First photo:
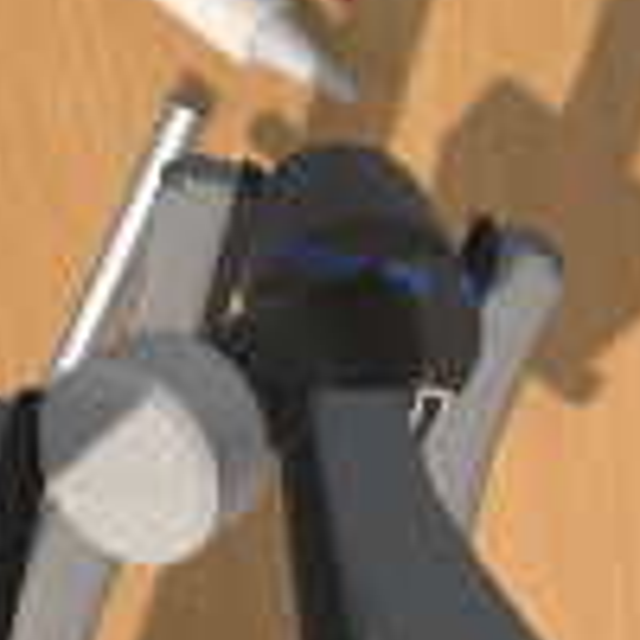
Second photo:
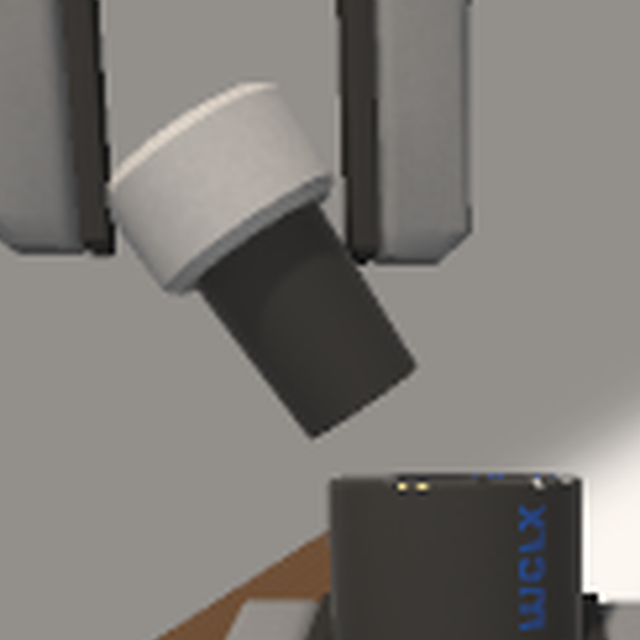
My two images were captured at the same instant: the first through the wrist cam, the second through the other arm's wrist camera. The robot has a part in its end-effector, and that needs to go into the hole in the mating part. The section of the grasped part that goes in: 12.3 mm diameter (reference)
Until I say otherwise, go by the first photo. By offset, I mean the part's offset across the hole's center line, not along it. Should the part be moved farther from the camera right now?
Yes

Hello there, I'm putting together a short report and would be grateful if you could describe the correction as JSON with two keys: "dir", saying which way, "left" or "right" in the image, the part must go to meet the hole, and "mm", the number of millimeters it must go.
{"dir": "right", "mm": 7.7}

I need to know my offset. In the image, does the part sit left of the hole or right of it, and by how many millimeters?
Left of it, 7.7 mm

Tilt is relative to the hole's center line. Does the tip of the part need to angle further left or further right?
Further left
